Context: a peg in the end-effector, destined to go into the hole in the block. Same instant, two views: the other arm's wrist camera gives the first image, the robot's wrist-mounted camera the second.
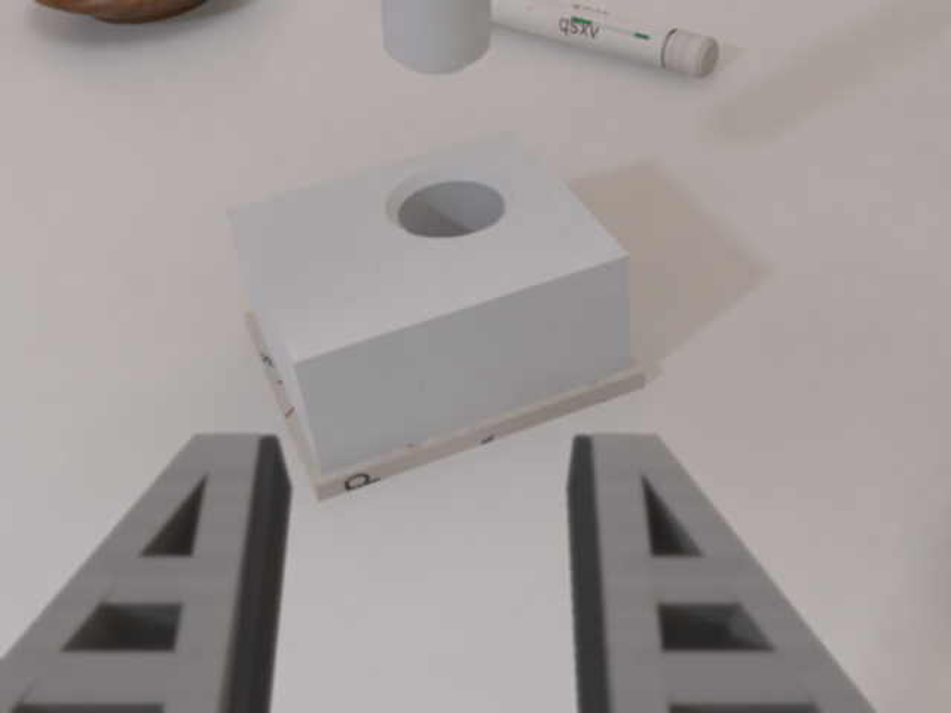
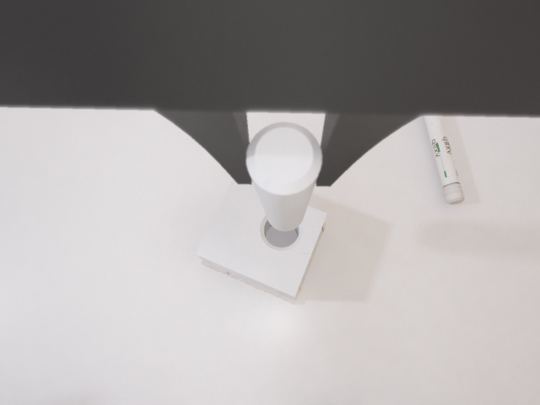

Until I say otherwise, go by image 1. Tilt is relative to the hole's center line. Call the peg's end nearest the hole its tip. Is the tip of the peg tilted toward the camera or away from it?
away
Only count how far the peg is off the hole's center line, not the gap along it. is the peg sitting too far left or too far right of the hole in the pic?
too far right
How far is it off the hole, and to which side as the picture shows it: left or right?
0.9 mm to the right
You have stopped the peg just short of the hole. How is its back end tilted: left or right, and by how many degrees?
Right, 4.8°
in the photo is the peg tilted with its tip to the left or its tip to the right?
left
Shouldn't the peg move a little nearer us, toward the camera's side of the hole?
Yes
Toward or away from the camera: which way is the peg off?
Away from the camera
